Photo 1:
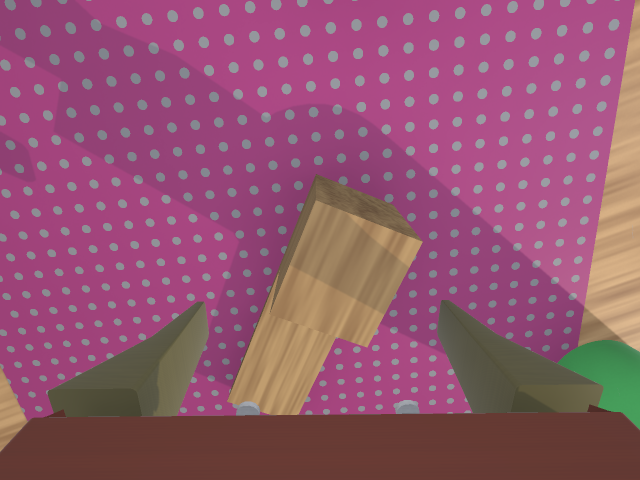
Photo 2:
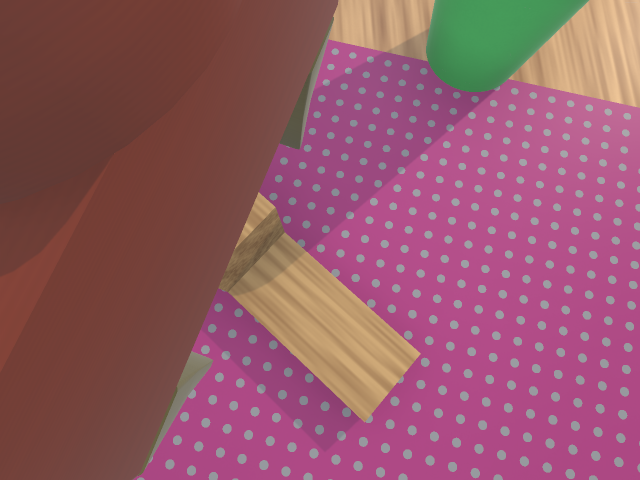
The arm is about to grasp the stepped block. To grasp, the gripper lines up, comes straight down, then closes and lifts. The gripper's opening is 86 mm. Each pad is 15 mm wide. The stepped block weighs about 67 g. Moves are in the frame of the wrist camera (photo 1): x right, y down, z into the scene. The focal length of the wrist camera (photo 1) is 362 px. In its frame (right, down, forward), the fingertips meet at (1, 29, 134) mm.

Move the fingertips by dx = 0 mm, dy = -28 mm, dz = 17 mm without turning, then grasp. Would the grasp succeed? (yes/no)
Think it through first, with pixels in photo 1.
Open fingertips: (218, 242) and (424, 241)
Their height above the table: 17 mm
Way in: clear.
The fingers overlap it by 32 mm from their tips.
Width at the pads: 46 mm
Once gripped, the pads press on it about 10° from head-on.
Weight: about 67 g
Center of mass: (322, 283), 19 mm horizontally from the middle of where it's gripped
The pads can hold that.
Answer: yes

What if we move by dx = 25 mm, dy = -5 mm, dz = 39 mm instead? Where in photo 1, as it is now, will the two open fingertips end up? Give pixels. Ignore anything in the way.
(284, 289) and (464, 288)

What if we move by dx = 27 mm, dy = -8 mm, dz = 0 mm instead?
(281, 296) and (512, 294)
